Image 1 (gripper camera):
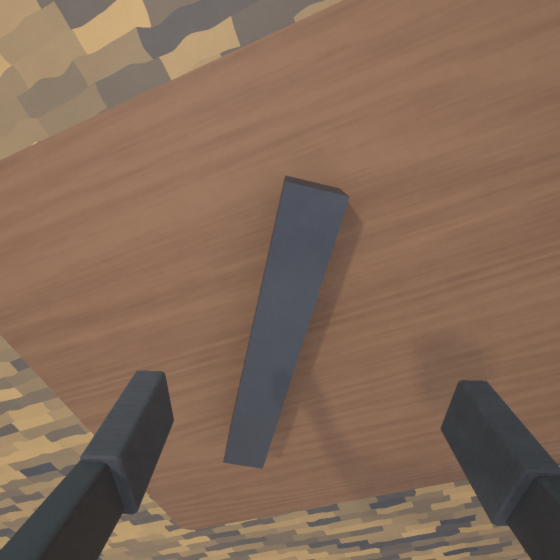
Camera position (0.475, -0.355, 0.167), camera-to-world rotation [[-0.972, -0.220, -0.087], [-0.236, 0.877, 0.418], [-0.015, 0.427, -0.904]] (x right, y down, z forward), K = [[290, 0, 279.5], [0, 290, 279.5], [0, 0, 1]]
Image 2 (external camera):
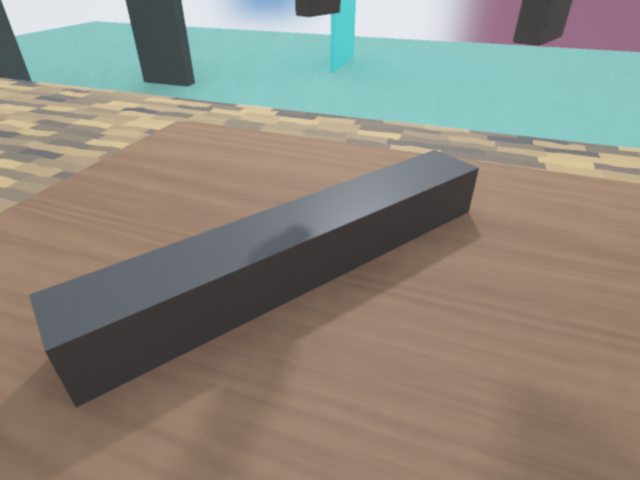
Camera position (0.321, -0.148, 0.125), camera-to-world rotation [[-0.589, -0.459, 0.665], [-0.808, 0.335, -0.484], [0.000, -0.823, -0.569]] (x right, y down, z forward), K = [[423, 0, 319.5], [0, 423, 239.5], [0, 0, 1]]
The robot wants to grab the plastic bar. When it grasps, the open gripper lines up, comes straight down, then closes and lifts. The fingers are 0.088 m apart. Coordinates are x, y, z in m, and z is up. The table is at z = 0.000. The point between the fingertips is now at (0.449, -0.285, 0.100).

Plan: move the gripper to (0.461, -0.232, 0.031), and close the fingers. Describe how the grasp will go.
The fingers miss it, and close on air.

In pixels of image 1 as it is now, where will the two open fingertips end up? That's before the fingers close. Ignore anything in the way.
(184, 365) and (329, 369)

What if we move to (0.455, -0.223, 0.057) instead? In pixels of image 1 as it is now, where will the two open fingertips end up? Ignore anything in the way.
(179, 413) and (342, 418)

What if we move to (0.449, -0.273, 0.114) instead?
(150, 463) and (453, 472)

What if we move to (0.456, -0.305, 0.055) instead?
(196, 276) and (401, 282)

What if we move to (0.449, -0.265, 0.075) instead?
(187, 384) and (395, 390)

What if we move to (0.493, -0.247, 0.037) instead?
(126, 340) and (284, 345)

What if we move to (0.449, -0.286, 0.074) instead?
(194, 342) and (415, 348)

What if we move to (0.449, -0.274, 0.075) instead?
(190, 367) and (403, 374)

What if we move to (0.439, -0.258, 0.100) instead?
(192, 455) and (436, 463)
